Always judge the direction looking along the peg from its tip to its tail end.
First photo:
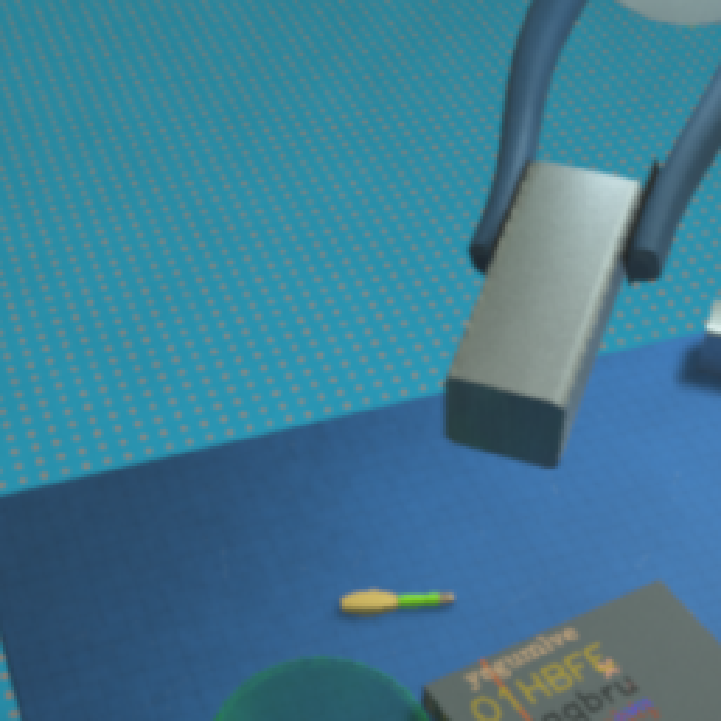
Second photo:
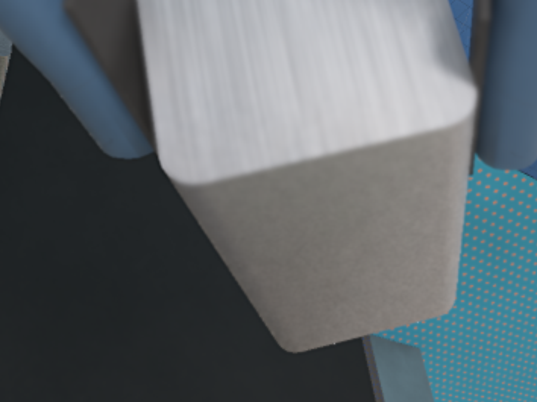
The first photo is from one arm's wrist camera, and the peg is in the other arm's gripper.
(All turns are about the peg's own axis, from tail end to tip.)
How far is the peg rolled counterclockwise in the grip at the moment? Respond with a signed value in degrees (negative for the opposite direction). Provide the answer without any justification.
-17
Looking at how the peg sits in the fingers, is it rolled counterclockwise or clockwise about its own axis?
clockwise
